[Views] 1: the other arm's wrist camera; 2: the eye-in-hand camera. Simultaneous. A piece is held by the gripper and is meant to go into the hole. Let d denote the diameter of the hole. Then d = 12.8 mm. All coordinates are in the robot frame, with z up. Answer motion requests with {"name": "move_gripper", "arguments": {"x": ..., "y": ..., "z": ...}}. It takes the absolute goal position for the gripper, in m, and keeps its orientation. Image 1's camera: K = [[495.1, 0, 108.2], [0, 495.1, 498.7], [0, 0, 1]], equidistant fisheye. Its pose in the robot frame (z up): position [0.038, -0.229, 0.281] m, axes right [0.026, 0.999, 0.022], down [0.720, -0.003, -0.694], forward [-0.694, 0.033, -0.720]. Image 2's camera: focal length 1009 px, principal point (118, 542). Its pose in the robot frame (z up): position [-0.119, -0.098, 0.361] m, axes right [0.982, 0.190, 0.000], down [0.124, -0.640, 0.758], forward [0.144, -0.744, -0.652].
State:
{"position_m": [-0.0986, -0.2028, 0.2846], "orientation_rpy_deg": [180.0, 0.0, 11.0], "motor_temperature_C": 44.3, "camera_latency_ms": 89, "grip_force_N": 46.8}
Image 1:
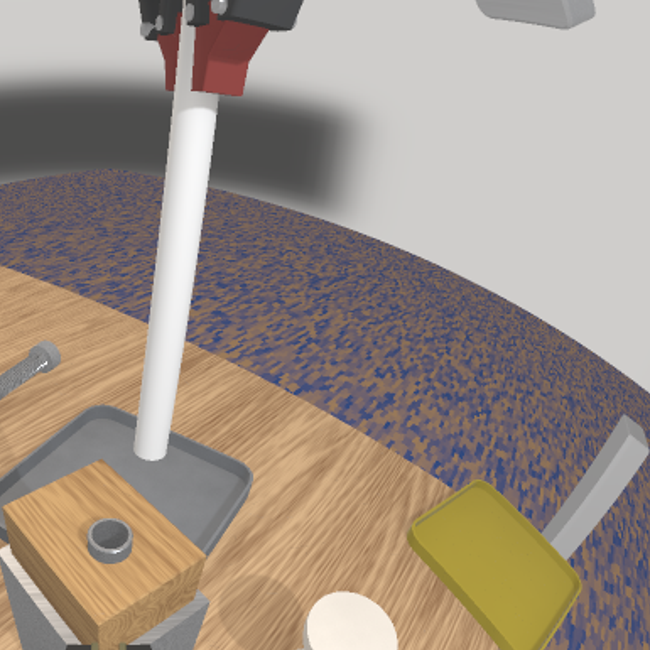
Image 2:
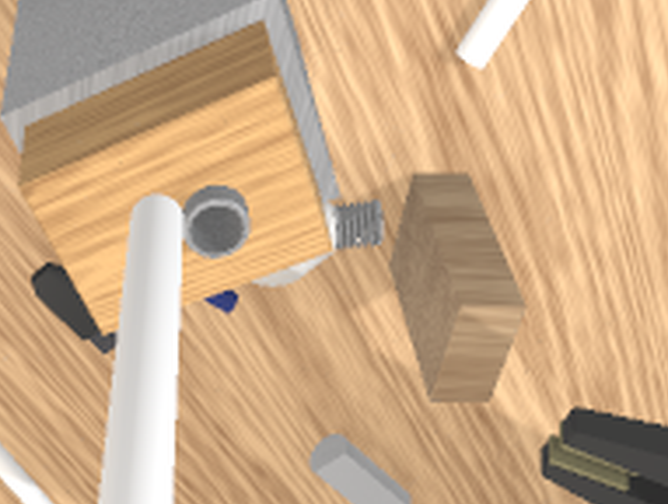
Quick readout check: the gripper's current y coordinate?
-0.2028
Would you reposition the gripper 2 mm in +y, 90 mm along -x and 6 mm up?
{"name": "move_gripper", "arguments": {"x": -0.1886, "y": -0.2008, "z": 0.2906}}
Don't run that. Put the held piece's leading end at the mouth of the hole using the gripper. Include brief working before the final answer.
Now at [-0.0986, -0.2028, 0.2846]
Move by [0.0180, -0.0134, -0.0222]
x: -0.0986 + 0.0180 = -0.0806
y: -0.2028 - 0.0134 = -0.2162
z: 0.2846 - 0.0222 = 0.2624
Answer: {"name": "move_gripper", "arguments": {"x": -0.0806, "y": -0.2162, "z": 0.2624}}
